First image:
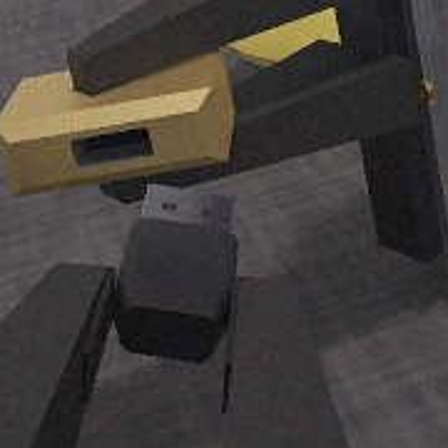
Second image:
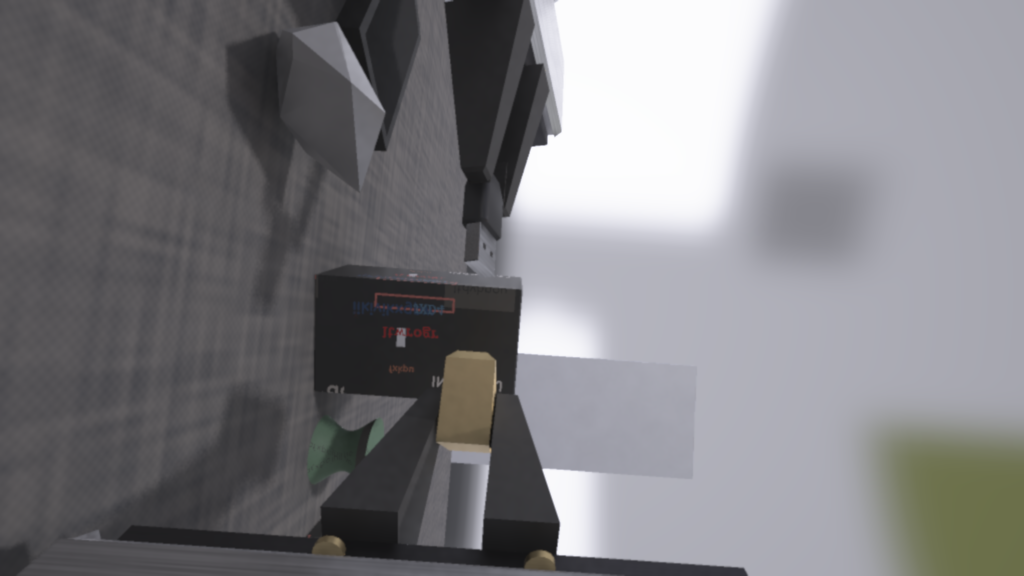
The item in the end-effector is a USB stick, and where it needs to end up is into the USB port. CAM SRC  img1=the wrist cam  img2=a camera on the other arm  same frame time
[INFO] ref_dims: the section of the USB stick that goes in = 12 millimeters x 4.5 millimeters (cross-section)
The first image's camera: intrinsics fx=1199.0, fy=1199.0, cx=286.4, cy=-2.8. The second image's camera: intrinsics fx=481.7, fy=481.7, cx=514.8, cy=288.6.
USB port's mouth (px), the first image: [112, 148]
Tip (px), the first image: [189, 203]
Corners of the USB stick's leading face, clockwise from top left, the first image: [148, 182], [235, 196], [230, 225], [144, 211]
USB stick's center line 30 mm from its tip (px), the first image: [168, 331]
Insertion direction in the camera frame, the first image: [0.01, -0.29, 0.96]
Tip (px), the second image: [479, 269]
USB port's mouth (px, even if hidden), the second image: [475, 364]
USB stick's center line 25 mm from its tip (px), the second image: [484, 194]
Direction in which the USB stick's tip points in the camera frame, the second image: [-0.03, 0.93, -0.37]
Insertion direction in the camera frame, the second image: [-0.07, 0.93, -0.37]
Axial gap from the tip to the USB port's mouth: 23.9 mm
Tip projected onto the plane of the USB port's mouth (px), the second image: [471, 351]
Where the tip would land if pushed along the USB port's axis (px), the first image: [203, 135]
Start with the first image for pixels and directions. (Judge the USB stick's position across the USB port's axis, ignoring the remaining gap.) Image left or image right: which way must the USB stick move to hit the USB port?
Image left
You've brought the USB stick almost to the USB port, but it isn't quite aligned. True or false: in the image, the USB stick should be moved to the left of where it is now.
True
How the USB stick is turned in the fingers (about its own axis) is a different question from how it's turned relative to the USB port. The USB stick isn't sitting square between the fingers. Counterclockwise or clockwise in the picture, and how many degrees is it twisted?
Clockwise, 6°
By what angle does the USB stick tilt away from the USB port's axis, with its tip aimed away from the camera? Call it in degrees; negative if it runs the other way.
-2
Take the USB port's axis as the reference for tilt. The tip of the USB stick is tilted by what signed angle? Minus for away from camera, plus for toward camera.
+2°
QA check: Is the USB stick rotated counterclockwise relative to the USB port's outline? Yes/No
No
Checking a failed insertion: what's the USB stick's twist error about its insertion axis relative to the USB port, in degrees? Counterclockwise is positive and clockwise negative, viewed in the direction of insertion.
-21°
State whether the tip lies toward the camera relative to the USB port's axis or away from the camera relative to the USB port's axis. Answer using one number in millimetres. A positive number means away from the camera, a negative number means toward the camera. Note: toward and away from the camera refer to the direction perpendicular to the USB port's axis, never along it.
-6.3
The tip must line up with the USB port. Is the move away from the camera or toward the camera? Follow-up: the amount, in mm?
Away, 6.3 mm
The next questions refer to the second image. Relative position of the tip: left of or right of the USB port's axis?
Left
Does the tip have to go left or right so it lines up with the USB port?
Right
